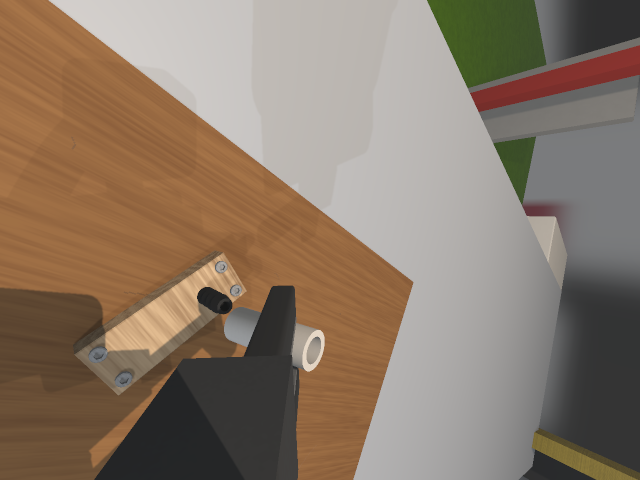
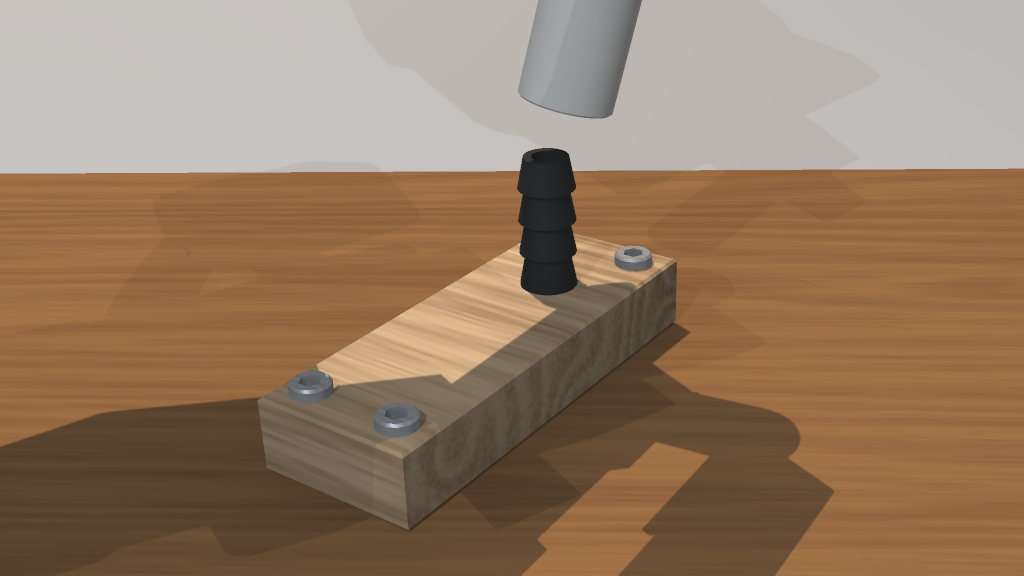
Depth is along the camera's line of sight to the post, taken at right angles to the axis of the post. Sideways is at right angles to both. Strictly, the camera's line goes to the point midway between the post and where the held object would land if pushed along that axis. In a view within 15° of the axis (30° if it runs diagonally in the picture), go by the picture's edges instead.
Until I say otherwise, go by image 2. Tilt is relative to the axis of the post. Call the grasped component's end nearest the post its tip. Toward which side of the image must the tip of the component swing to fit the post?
Right
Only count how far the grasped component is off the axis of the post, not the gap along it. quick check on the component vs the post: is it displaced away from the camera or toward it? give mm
toward the camera, 4.6 mm
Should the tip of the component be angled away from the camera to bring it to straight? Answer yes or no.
yes
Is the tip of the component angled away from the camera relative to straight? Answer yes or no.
no
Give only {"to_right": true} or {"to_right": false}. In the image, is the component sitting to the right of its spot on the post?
{"to_right": true}
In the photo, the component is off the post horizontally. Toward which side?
The right side
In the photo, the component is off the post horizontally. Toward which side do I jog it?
The left side
